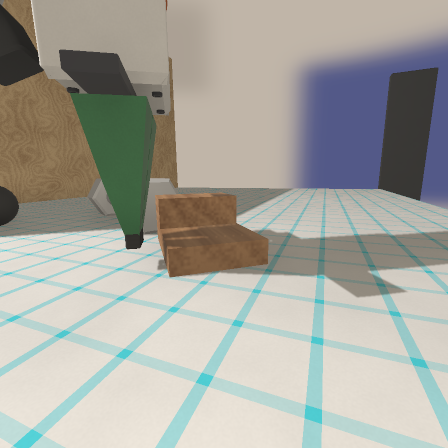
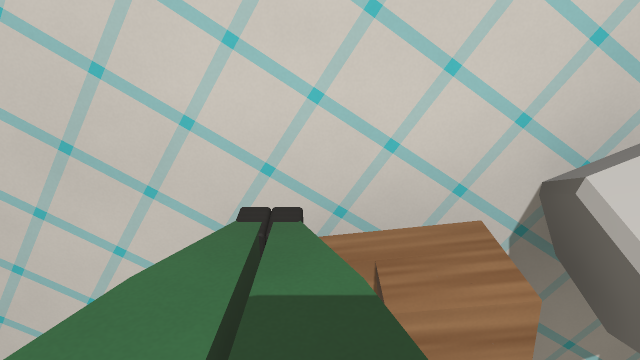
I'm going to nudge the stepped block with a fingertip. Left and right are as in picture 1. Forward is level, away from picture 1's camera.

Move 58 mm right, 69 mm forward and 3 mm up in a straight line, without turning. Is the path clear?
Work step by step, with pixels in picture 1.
Path of the gripper's tip: (135, 244) to (230, 218)
Height above the table: 13 mm to 16 mm
After 15 mm, a finger hits the stepped block at (162, 232).
Answer: No.
